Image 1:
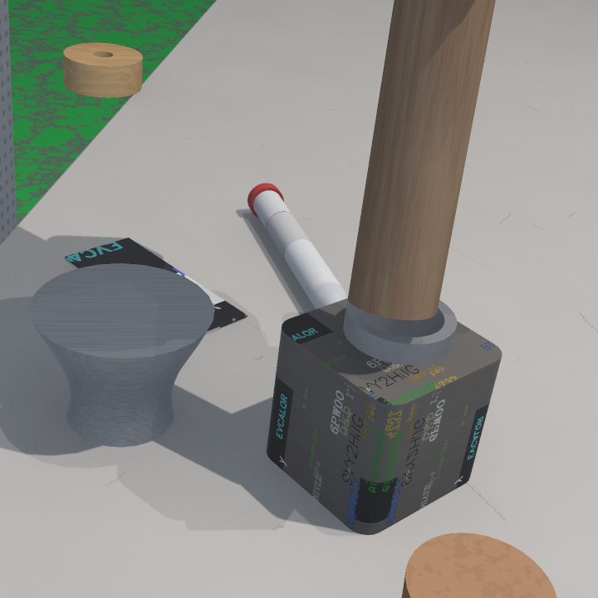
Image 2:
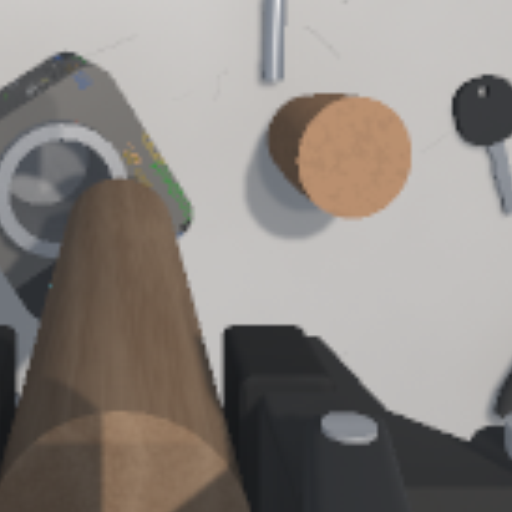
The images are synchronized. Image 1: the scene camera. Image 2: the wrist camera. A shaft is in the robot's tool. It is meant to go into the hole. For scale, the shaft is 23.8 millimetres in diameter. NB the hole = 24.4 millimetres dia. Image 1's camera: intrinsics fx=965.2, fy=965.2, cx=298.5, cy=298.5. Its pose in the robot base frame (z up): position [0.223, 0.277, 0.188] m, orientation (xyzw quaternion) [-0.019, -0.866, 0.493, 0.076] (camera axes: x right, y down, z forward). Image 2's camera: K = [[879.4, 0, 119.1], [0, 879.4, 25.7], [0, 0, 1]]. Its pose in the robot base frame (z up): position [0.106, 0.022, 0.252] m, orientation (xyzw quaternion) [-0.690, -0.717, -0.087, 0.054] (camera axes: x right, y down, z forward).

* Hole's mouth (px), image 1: (401,313)
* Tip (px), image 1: (392,304)
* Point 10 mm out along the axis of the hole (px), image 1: (407,282)
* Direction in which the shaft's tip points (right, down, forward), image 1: [-0.13, 0.94, 0.32]
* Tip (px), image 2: (119,231)
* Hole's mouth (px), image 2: (61,191)
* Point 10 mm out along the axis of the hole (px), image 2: (67,201)
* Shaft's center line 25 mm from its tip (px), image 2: (119,261)
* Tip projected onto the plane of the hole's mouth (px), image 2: (111,219)
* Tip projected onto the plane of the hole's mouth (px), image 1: (386,335)
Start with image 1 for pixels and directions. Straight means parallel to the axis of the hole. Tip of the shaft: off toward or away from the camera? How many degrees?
Toward, 12°
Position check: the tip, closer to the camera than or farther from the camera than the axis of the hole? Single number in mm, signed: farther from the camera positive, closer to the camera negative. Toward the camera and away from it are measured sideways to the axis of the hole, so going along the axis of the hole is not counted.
-13.3
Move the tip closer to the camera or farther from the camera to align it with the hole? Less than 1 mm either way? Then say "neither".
Farther
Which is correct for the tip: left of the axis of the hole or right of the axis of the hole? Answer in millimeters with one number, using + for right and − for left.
-3.0
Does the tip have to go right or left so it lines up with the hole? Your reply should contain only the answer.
Right
